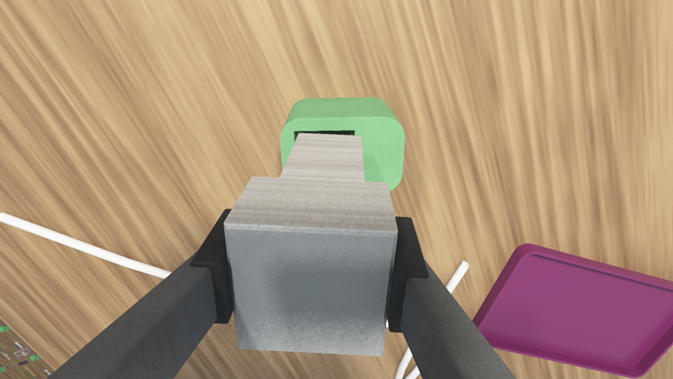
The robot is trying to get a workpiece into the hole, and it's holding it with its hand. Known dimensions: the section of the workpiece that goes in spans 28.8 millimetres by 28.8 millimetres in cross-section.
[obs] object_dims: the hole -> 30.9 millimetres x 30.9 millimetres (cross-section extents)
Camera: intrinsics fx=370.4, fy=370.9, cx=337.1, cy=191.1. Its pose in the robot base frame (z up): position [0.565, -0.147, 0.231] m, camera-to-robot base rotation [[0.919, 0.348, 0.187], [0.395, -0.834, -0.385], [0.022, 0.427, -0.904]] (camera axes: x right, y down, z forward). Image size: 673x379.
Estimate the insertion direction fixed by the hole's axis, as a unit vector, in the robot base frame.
[0.00, 0.00, -1.00]

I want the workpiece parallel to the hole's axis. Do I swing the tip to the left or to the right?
Left

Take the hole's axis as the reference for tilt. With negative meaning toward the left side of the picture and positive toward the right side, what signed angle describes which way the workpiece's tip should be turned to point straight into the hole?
-3°

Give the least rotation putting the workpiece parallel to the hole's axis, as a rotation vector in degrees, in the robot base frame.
[-1, 3, 0]

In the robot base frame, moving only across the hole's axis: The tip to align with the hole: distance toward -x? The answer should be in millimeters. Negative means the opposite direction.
0.4

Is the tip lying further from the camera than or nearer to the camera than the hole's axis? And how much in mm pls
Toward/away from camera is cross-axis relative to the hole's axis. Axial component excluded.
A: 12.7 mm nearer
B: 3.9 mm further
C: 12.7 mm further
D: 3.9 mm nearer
D

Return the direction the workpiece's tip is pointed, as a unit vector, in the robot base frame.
[0.05, 0.02, -1.00]
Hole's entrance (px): [325, 159]
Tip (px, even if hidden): [329, 162]
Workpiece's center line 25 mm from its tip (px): [326, 183]
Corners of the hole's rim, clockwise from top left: [293, 131], [354, 130], [354, 185], [297, 186]
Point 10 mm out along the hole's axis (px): [324, 166]
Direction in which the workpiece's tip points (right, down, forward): [0.03, -0.43, 0.90]
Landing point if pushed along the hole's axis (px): [329, 152]
